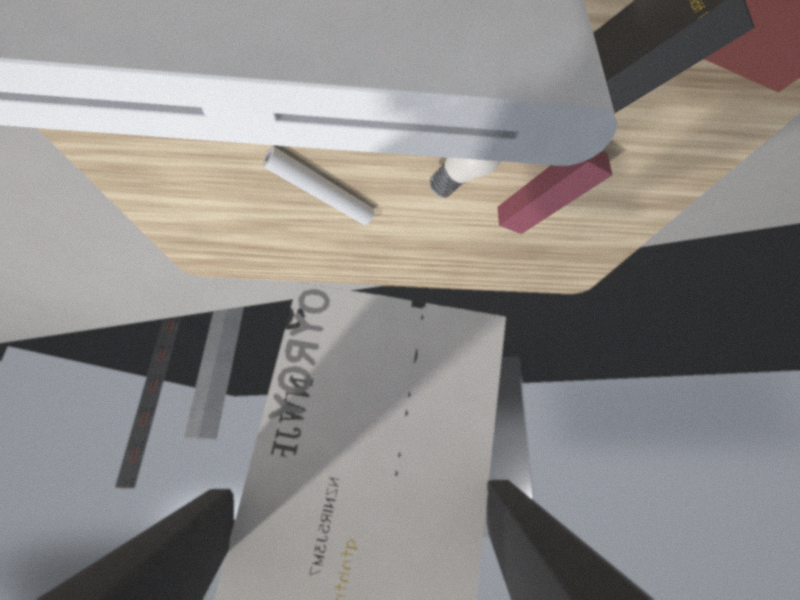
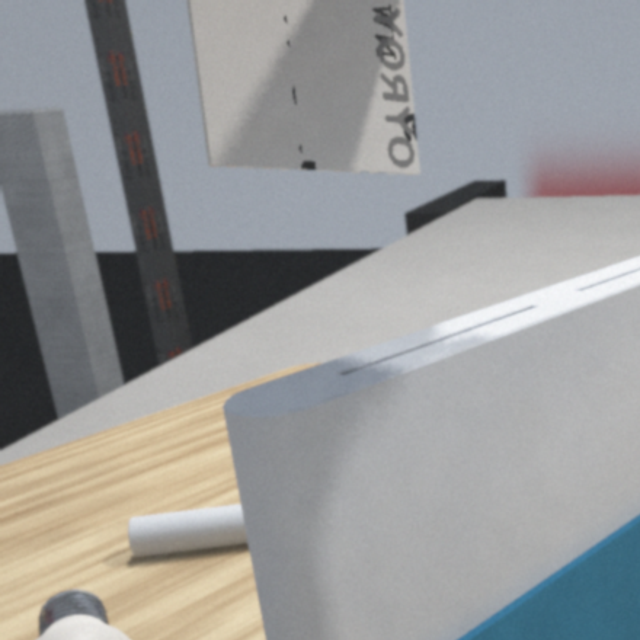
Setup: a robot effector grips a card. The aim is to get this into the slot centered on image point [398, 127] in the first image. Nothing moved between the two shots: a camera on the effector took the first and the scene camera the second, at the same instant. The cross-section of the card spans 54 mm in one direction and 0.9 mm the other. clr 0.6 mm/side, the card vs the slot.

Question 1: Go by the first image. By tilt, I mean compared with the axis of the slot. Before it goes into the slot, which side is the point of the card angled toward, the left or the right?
It's angled toward the right.
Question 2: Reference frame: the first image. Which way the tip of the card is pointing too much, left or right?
It points too much to the right.
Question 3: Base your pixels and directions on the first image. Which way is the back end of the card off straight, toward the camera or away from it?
Away from the camera, by 7°.
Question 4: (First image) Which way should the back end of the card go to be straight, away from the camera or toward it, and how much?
Toward the camera, 7 degrees.
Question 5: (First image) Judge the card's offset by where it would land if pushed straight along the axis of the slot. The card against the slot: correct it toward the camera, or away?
toward the camera
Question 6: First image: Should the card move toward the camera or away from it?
toward
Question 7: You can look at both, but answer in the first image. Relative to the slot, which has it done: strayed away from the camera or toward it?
away
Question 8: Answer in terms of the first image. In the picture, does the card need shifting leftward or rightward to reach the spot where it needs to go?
It needs shifting leftward.
